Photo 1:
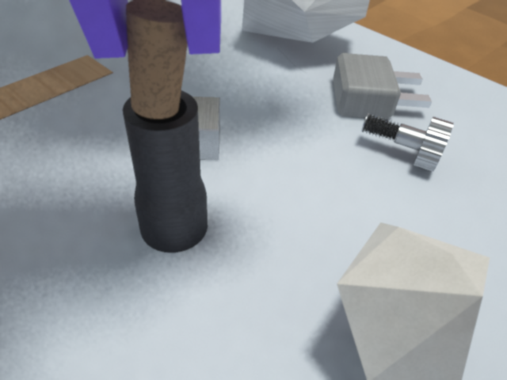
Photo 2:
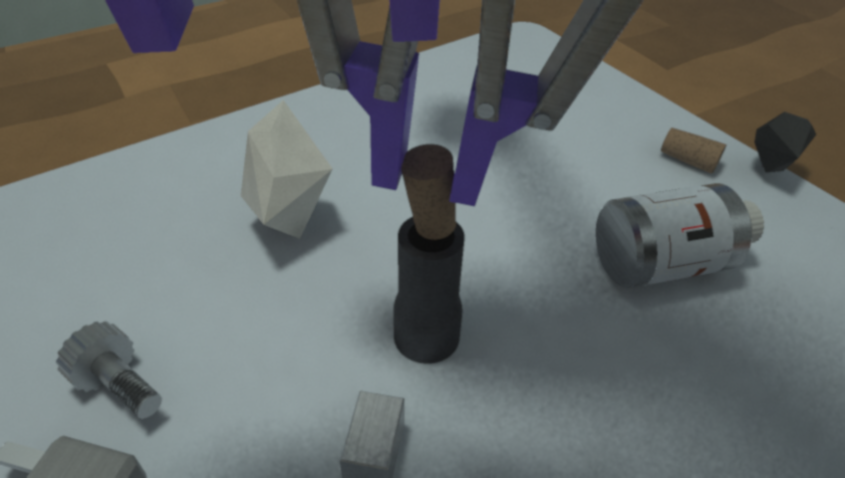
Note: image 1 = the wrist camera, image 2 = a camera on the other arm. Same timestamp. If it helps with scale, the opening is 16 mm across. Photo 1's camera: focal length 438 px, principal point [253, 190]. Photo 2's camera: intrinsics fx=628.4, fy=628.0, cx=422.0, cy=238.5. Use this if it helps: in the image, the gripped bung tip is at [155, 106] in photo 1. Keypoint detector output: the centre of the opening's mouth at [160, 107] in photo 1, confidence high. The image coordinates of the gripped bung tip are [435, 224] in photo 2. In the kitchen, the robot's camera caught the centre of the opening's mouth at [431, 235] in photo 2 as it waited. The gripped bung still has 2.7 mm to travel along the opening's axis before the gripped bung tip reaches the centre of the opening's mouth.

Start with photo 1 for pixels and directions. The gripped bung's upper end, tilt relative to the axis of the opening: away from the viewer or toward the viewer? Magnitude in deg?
4° away
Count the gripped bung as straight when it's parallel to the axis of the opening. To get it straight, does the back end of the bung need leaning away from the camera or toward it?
Toward the camera
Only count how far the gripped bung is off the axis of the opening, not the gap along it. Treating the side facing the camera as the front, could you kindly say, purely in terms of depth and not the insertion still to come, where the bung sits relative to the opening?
In front of it
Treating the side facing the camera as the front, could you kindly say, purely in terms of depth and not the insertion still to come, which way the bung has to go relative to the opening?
Toward the back
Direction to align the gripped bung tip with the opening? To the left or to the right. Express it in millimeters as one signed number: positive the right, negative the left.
1.6
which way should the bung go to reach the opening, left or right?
right
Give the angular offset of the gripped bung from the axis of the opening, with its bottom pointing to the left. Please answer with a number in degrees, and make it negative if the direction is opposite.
8
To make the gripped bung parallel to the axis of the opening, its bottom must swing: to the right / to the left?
Right
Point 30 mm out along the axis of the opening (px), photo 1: [149, 11]
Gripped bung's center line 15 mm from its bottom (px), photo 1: [157, 59]
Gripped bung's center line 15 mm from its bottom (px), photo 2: [431, 192]
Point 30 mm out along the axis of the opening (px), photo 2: [434, 165]
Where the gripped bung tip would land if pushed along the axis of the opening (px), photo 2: [435, 229]
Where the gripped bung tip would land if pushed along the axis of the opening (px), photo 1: [156, 113]
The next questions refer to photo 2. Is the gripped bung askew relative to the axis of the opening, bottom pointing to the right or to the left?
Right
